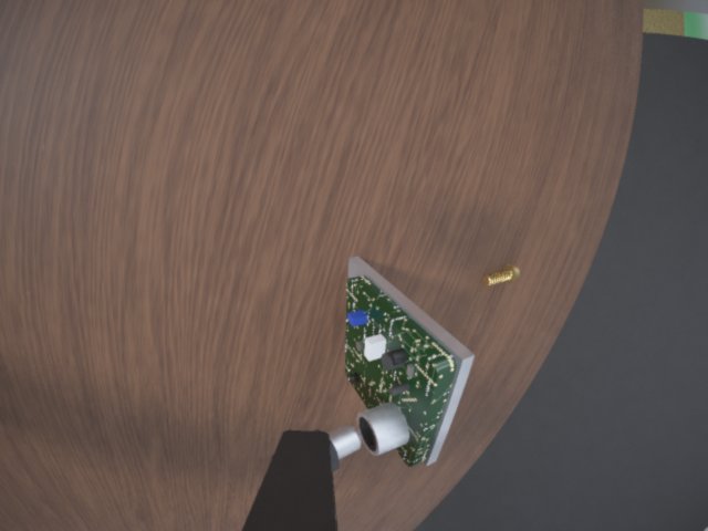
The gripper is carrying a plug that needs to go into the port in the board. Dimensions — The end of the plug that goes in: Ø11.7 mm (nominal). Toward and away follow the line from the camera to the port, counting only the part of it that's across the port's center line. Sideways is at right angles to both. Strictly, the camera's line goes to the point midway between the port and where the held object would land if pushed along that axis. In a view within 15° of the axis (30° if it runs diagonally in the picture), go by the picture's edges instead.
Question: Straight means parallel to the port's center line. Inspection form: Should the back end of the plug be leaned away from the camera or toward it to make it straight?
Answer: The back end should be leaned 7° away from the camera.
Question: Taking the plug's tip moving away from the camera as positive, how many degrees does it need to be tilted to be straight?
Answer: -7°
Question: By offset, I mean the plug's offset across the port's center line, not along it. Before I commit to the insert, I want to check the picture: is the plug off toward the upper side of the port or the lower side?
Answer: It's off toward the upper side in the picture.
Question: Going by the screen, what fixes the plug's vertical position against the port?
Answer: Bring it lower
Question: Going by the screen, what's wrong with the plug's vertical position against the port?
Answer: It's high
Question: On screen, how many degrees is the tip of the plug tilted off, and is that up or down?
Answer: 8°, up
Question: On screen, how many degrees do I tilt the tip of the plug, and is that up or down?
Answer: 8°, down
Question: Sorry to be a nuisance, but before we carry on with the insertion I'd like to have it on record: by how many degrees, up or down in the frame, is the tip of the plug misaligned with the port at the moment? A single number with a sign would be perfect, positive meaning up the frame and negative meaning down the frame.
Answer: +8°
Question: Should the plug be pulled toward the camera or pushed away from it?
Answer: pushed
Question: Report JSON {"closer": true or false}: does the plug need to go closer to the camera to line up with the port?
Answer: {"closer": false}
